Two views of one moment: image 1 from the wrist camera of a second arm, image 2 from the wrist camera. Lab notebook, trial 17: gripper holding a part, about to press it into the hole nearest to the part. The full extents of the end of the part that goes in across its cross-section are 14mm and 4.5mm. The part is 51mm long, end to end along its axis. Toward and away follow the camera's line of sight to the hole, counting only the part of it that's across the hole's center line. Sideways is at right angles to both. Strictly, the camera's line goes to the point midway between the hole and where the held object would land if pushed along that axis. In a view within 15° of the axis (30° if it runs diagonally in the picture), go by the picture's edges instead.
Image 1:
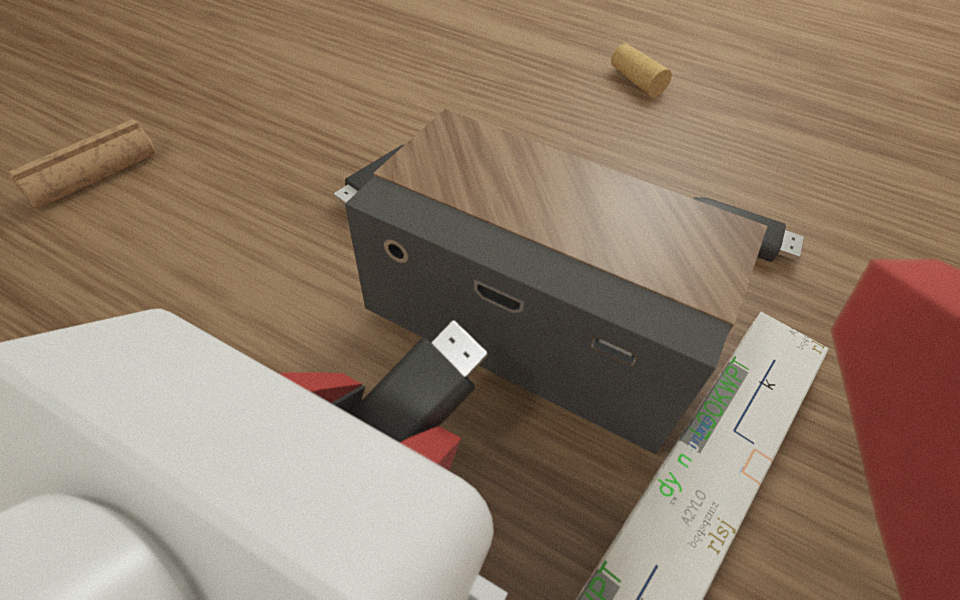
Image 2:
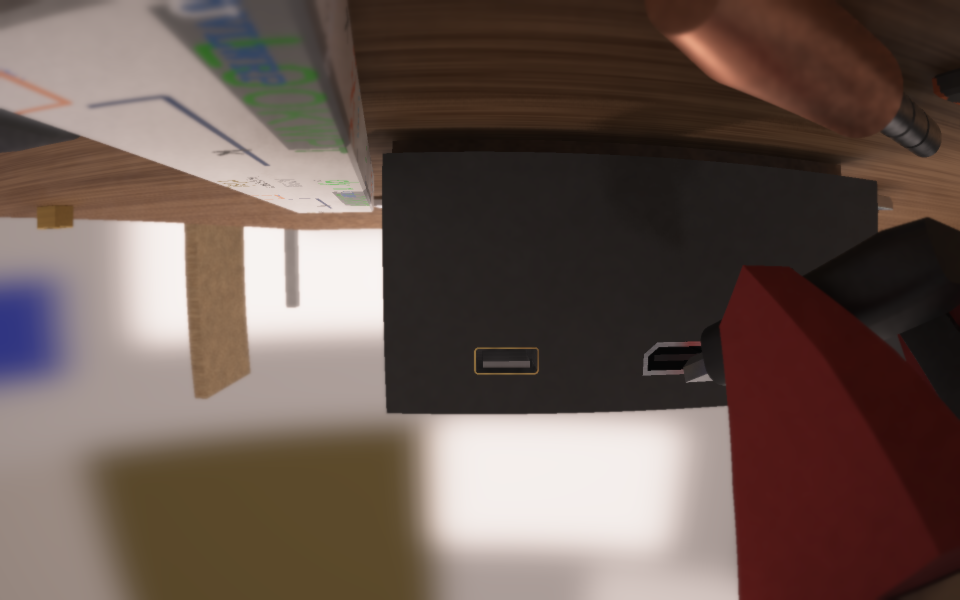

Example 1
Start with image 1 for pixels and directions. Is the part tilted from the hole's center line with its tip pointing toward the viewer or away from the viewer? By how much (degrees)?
32° toward
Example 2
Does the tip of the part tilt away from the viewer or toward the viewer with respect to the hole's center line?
toward
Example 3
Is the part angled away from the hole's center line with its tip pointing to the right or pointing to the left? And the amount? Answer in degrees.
8° right
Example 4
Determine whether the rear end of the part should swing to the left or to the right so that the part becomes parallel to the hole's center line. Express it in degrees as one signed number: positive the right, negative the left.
8
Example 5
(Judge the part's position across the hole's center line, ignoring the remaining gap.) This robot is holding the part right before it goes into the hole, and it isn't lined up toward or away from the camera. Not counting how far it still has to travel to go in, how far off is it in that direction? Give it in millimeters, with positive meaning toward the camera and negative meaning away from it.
-1.3 mm
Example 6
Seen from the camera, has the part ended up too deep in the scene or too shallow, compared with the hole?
Too deep
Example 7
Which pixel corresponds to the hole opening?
[498, 298]
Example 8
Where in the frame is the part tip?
[471, 338]
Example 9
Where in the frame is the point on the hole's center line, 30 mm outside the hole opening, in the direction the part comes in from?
[445, 372]
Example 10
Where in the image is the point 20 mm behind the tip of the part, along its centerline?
[423, 389]
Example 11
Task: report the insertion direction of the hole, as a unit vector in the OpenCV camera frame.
[0.49, -0.67, 0.56]
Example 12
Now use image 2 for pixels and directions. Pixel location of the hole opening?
[679, 358]
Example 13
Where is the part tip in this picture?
[710, 369]
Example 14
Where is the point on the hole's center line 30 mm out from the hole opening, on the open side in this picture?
[745, 396]
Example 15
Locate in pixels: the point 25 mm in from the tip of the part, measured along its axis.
[813, 324]
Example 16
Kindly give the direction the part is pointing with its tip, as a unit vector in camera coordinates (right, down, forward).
[-0.30, 0.36, 0.88]
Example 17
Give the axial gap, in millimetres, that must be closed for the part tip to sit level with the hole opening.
16.0 mm
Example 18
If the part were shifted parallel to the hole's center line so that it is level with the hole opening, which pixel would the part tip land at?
[680, 352]
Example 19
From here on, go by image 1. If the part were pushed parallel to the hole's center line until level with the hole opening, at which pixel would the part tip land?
[498, 301]
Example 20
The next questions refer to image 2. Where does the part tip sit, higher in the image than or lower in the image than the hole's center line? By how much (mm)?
1.2 mm higher
